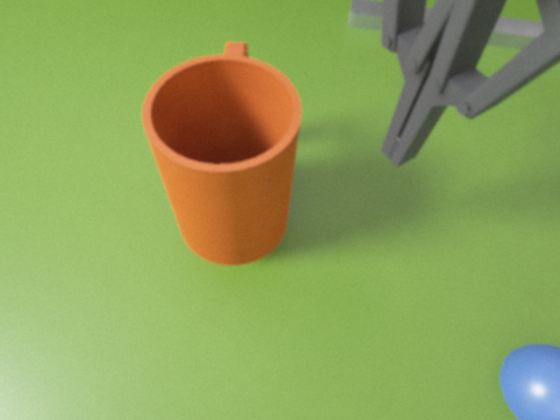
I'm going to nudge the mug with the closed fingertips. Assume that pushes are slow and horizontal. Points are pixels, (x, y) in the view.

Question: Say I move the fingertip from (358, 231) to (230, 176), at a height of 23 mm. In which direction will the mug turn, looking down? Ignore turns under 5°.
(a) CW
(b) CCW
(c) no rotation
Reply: b
